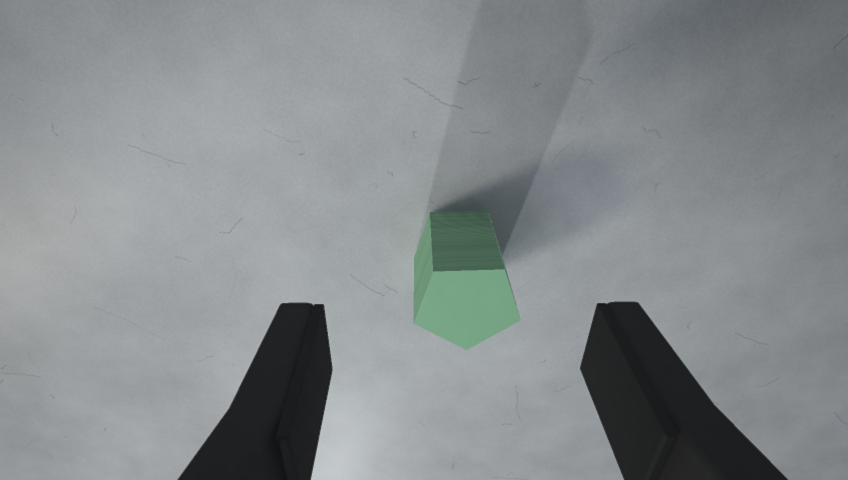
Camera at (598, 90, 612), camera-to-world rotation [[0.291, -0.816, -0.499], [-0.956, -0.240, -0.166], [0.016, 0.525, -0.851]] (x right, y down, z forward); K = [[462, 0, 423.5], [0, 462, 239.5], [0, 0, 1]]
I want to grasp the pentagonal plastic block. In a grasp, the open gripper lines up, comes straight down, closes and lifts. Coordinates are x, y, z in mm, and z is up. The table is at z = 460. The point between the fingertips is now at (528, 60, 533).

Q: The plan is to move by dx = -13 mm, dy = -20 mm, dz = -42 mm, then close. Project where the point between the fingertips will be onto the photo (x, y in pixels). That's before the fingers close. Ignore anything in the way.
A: (492, 289)

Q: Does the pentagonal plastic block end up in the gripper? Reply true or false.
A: true

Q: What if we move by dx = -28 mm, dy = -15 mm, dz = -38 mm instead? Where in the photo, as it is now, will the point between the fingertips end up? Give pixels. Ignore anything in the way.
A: (465, 326)

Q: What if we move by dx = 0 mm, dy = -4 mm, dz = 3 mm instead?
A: (477, 350)

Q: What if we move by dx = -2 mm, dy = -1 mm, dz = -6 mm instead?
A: (457, 326)

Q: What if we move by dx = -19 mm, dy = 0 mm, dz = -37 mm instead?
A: (430, 297)
